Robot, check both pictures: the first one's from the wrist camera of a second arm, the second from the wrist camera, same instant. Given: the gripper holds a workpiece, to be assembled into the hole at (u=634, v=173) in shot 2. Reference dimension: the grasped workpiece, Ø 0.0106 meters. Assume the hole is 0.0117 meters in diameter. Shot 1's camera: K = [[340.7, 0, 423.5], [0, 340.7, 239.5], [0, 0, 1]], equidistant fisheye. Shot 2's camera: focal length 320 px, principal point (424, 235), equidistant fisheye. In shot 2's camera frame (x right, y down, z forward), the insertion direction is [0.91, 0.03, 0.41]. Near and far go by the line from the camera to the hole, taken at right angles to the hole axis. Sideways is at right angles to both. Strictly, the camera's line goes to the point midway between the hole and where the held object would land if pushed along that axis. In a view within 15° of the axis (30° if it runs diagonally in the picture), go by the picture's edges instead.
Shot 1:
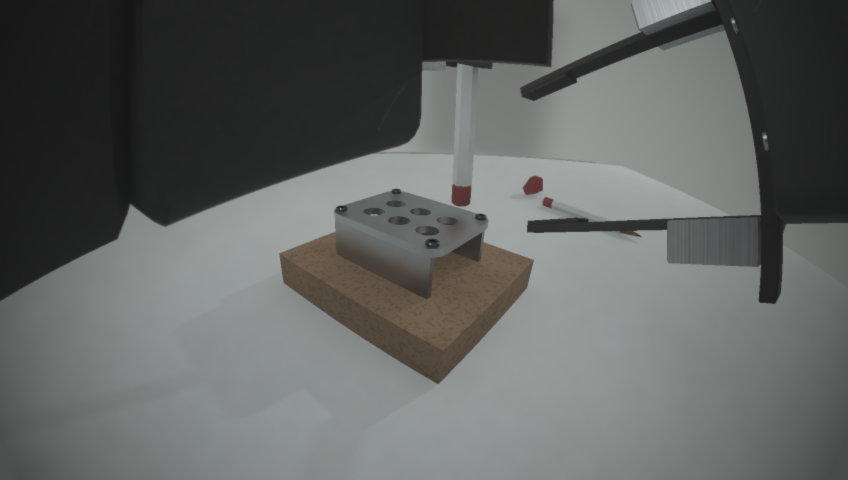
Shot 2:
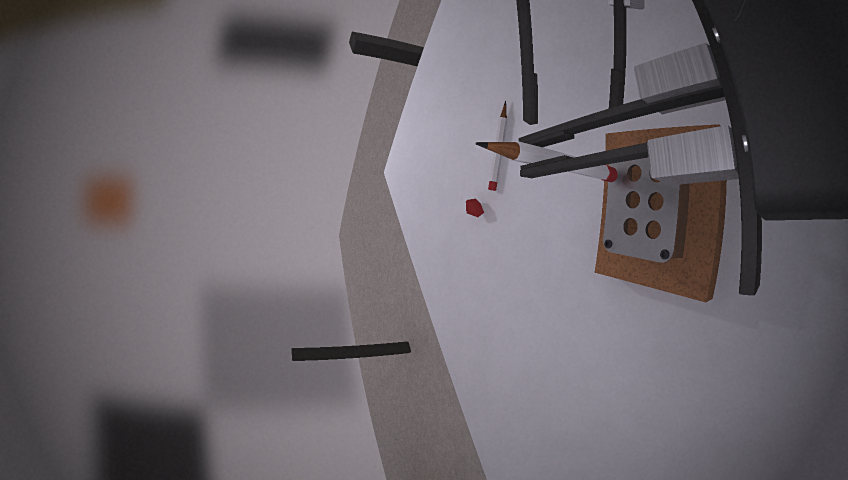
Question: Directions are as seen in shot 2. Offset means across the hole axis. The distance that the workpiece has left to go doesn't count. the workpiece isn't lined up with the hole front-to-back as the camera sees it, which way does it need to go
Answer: forward, toward the camera
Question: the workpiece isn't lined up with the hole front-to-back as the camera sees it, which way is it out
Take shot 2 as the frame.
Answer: back, away from the camera
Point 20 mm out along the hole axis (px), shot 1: (451, 183)
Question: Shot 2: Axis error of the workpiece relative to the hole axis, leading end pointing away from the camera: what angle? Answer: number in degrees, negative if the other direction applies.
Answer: 2
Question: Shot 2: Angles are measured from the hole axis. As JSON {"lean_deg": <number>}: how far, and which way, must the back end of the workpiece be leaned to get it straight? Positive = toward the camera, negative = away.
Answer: {"lean_deg": -2}
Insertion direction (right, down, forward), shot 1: [-0.07, 0.90, 0.43]
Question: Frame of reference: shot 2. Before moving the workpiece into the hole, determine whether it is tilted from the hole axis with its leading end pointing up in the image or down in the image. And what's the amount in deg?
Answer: Up, 1 degree
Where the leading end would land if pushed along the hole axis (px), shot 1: (459, 212)
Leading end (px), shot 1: (460, 204)
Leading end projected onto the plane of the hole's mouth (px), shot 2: (615, 176)
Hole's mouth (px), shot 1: (447, 220)
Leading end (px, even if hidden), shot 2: (611, 174)
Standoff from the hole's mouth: 5 mm
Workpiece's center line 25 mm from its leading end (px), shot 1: (463, 159)
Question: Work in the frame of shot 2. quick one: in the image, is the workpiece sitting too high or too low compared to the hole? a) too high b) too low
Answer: b
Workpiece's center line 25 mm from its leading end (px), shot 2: (592, 169)
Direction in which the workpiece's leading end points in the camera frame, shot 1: [-0.02, 0.90, 0.44]
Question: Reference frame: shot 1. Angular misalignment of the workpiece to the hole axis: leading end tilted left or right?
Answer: Right
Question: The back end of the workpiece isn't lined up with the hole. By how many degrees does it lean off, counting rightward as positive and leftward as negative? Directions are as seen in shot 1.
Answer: -2°
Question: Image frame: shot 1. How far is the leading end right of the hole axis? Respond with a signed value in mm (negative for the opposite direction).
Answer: 6
